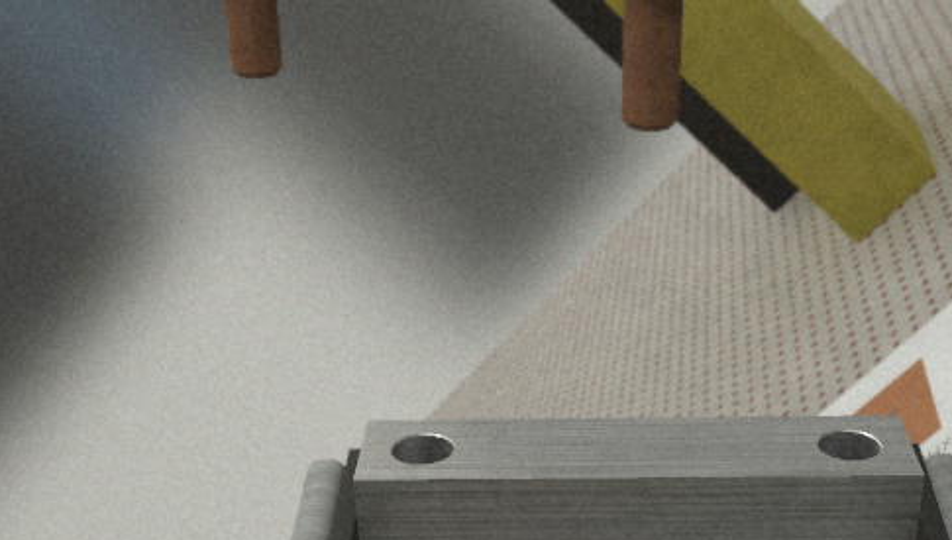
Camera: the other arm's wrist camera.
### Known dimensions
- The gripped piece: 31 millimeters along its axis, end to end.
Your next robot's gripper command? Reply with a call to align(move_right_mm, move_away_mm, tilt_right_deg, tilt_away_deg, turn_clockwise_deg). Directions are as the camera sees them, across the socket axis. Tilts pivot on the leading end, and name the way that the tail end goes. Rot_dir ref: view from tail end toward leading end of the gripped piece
align(16.4, -7.0, -1, -3, -27)
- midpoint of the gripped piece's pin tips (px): (440,99)
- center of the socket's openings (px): (635,446)
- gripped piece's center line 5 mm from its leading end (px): (438,38)
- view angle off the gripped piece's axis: 77°
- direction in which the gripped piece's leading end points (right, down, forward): [-0.01, 0.89, 0.46]

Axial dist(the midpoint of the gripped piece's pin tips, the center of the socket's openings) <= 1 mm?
no
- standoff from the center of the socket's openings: 30.0 mm
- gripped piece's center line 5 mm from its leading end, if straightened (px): (437,38)
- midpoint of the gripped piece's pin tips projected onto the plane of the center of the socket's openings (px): (458,414)
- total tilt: 3°
